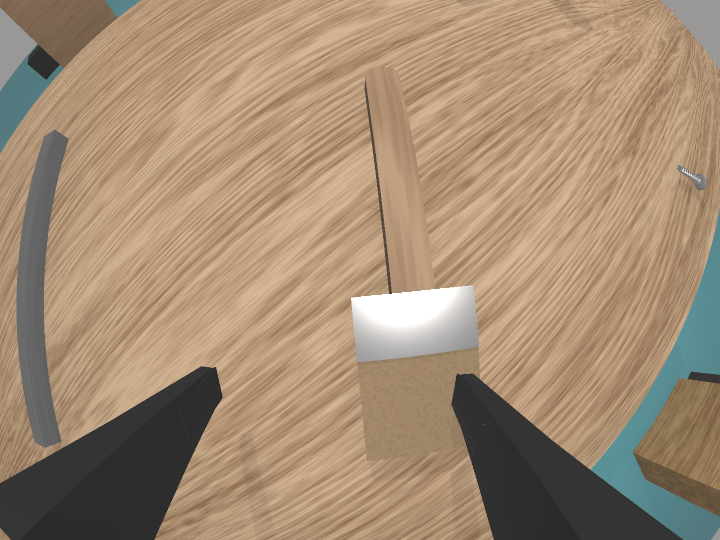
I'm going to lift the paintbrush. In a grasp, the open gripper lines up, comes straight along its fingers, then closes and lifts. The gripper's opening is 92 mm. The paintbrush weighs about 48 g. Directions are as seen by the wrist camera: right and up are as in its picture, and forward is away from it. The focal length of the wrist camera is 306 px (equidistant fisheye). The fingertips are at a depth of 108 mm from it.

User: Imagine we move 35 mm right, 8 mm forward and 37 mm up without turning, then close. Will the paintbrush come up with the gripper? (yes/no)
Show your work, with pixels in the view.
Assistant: Open fingertips: [305, 291] and [528, 291]
Their height above the table: 19 mm
Way in: clear.
Between the pads: nothing. They close 3 mm short of it.
Answer: no

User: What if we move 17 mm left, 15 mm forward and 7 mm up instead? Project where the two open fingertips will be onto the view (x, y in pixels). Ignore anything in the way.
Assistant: [199, 353] and [405, 363]
